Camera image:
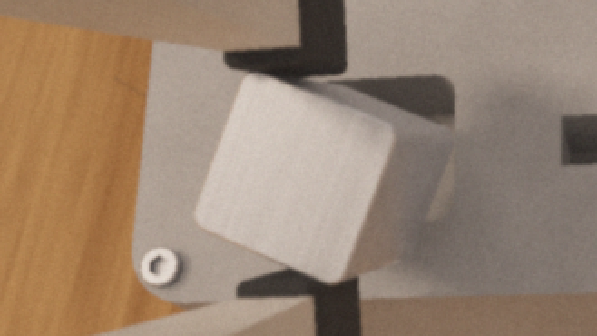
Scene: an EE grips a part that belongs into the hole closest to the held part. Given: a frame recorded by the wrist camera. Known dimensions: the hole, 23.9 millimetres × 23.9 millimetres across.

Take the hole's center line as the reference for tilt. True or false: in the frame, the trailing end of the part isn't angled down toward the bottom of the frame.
False

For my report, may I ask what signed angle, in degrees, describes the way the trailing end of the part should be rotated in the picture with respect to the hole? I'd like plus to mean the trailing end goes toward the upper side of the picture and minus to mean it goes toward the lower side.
+18°

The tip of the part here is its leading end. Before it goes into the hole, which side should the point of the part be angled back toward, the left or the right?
It should be angled back toward the left.

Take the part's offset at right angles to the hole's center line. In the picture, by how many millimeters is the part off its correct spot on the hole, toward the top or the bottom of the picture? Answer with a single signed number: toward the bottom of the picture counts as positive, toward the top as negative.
+5.8 mm

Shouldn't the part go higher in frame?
Yes

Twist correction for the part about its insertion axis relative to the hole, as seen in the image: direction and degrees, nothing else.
counterclockwise 25°

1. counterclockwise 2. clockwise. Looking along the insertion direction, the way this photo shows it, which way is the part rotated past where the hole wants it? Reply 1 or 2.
2

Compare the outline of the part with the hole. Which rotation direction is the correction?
Counterclockwise

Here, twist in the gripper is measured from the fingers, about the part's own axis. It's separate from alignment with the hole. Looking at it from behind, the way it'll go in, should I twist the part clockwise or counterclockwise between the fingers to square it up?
counterclockwise

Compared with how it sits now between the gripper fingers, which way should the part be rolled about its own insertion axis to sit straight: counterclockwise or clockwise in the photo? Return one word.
counterclockwise
